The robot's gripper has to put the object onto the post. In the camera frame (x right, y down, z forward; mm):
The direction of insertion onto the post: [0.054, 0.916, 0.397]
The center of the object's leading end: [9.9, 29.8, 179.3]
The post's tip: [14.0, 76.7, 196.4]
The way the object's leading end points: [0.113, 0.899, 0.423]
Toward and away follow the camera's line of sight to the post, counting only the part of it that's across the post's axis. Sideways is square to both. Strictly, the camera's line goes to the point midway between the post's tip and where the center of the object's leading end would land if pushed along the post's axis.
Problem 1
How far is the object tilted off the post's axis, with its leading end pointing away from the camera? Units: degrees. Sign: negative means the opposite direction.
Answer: 2
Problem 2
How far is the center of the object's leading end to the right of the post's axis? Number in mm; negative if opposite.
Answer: -1
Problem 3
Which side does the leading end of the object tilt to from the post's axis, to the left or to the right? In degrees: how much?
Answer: 3 deg right
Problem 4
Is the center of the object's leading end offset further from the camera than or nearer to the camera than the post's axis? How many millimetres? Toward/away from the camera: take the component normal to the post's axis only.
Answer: 3 mm further
